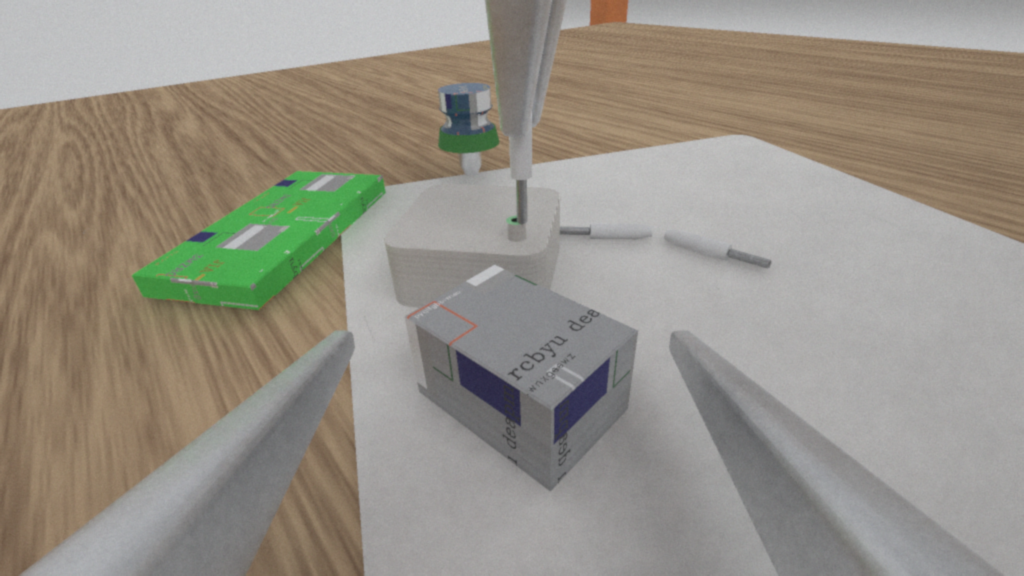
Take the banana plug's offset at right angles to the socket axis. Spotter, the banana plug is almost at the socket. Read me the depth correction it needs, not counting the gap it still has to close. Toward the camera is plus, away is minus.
-2.7 mm
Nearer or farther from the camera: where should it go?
farther
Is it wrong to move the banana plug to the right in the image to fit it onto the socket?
Yes
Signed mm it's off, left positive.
-2.1 mm
